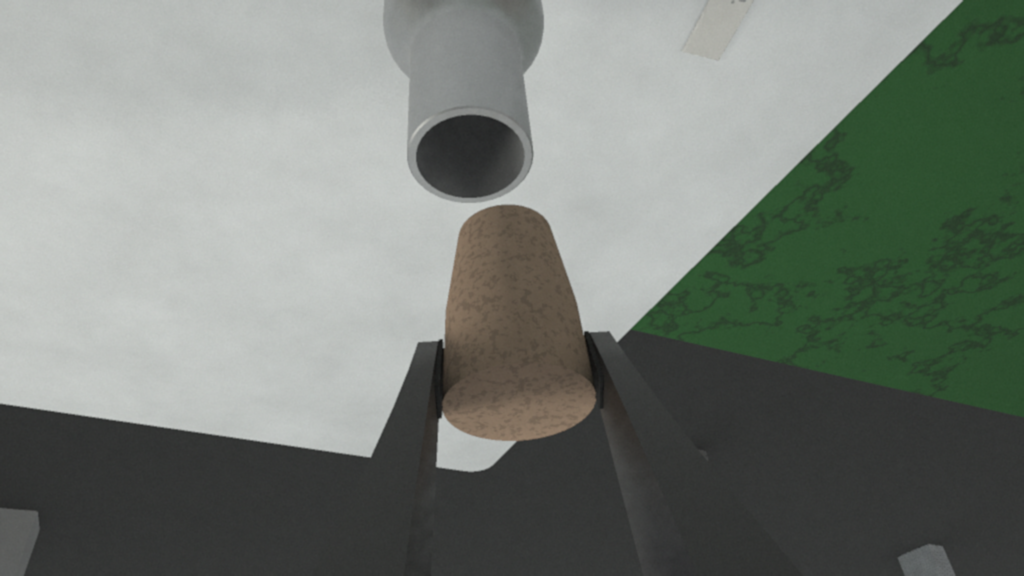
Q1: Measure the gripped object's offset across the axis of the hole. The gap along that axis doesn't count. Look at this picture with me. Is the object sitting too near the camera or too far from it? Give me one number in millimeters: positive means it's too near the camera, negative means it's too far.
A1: +4.5 mm
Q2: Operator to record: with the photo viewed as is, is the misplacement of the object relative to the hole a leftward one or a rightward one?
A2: Rightward
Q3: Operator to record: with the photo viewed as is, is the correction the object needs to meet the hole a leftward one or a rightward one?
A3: Leftward
